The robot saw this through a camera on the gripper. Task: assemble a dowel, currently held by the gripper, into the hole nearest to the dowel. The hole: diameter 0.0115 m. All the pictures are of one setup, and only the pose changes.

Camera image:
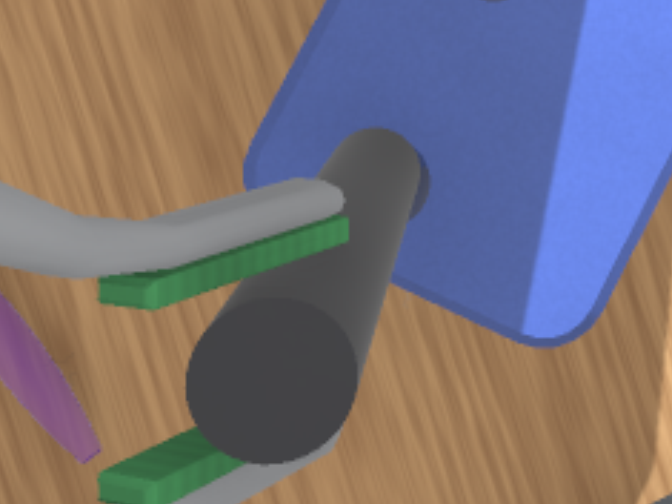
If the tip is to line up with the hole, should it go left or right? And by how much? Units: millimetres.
0.8 mm right
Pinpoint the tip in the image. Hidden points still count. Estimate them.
(374, 172)

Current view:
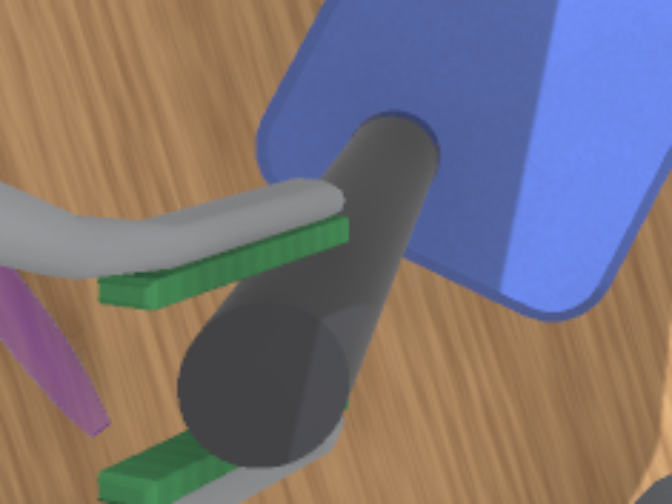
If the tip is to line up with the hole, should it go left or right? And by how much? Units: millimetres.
0.0 mm
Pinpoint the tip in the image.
(390, 161)

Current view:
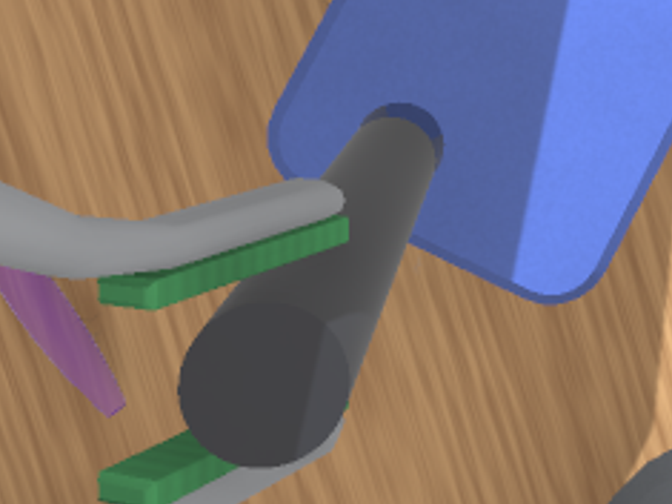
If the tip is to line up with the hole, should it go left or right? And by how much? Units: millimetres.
0.0 mm
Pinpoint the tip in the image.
(389, 161)

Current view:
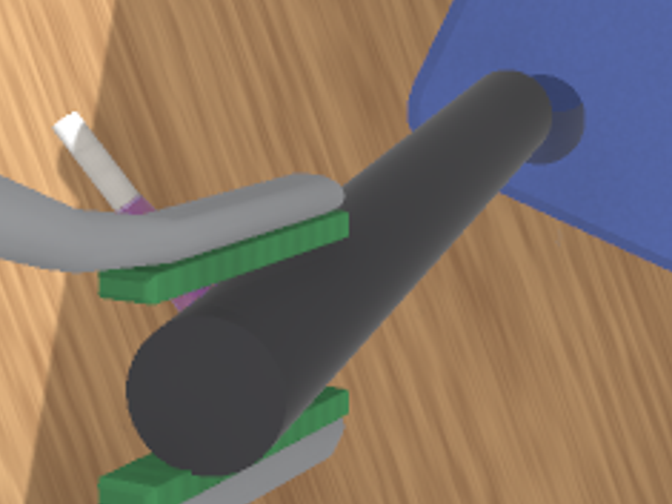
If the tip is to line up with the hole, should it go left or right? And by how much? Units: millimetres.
3.4 mm right
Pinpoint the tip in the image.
(508, 113)

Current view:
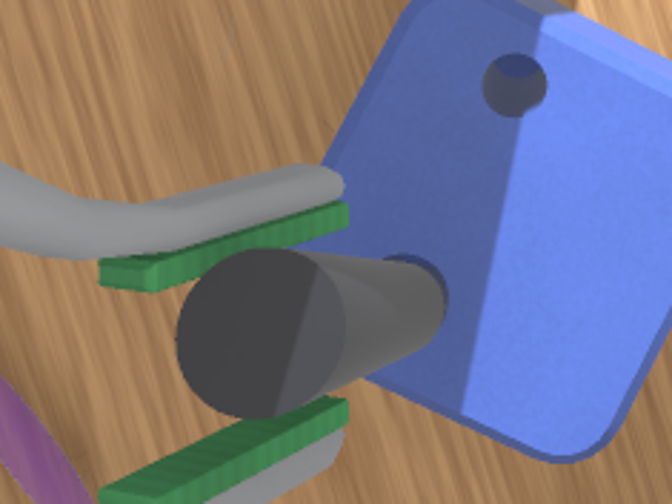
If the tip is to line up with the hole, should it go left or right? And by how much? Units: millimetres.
0.0 mm
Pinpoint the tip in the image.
(398, 309)

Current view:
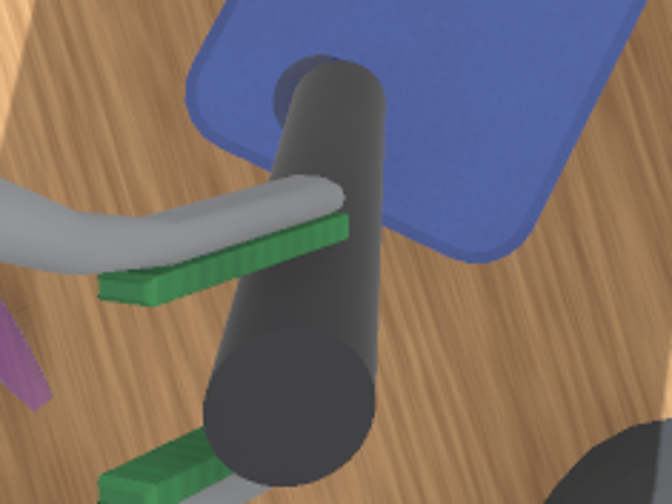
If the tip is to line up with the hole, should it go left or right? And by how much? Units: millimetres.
4.0 mm left
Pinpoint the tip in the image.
(339, 104)

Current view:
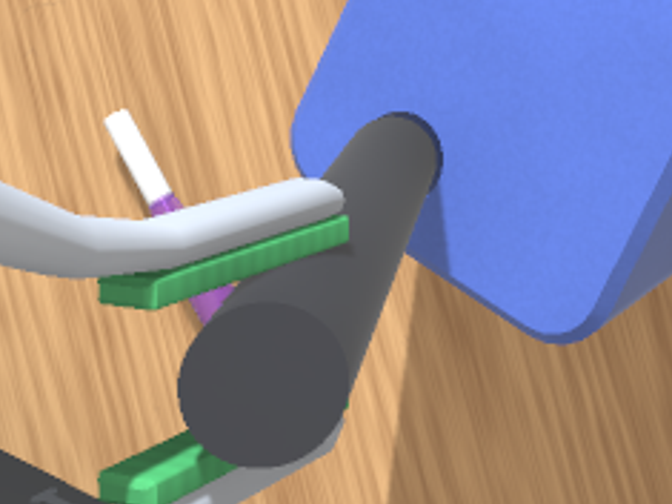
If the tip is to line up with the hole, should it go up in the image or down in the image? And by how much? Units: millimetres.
0.0 mm
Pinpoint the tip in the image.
(390, 161)

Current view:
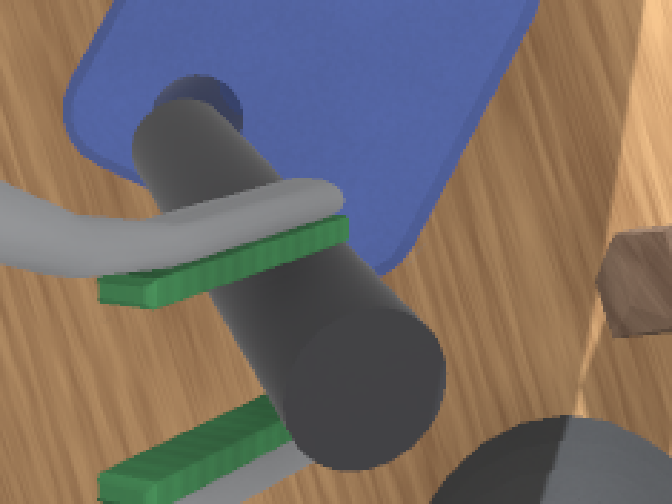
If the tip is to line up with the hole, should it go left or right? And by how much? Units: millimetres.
2.2 mm left
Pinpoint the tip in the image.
(181, 145)
